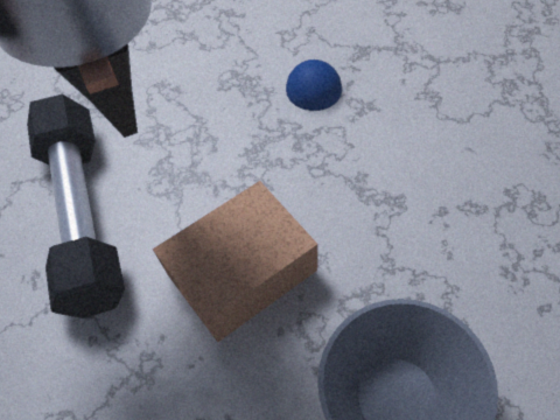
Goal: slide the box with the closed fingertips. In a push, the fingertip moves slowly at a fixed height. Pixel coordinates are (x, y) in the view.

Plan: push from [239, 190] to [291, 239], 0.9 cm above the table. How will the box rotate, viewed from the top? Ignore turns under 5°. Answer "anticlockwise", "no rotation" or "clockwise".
clockwise
